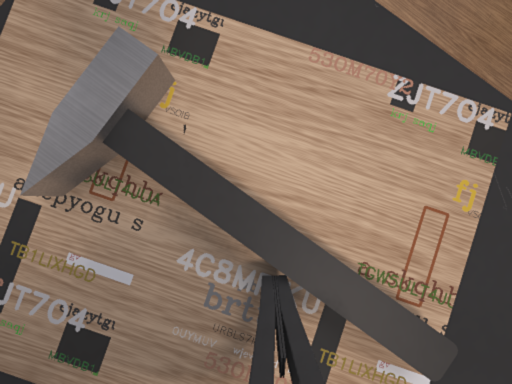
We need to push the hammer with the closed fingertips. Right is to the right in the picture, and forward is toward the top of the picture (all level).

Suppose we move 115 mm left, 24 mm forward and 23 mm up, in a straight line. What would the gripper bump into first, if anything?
Nothing

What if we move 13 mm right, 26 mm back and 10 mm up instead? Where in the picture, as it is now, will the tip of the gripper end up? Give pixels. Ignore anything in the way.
(299, 341)
